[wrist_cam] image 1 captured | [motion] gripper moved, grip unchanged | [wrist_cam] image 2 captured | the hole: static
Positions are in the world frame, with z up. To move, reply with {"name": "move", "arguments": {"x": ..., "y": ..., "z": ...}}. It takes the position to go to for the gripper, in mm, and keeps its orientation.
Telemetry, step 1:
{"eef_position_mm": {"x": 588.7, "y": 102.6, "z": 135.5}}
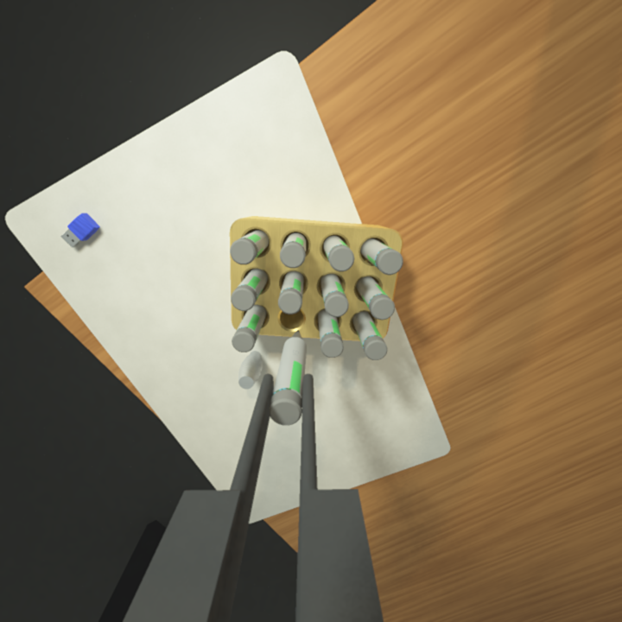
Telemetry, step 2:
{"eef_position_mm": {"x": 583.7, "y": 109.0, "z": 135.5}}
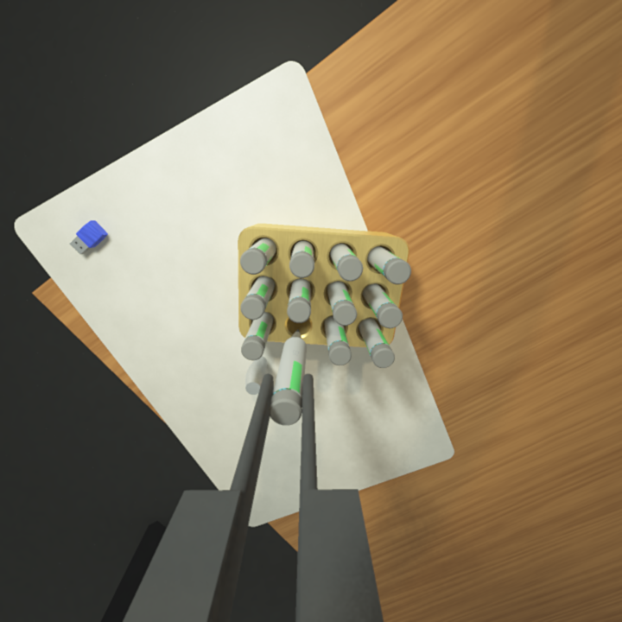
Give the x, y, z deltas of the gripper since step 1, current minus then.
{"x": -5.0, "y": 6.4, "z": 0.0}
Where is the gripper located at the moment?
{"x": 583.7, "y": 109.0, "z": 135.5}
